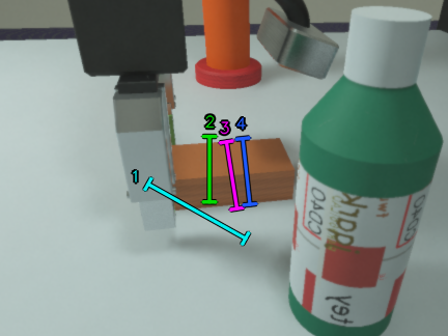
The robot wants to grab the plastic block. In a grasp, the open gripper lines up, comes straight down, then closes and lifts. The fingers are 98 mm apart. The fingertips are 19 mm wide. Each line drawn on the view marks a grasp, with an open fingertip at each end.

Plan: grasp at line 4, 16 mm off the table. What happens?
It's held firmly, and lifts cleanly.
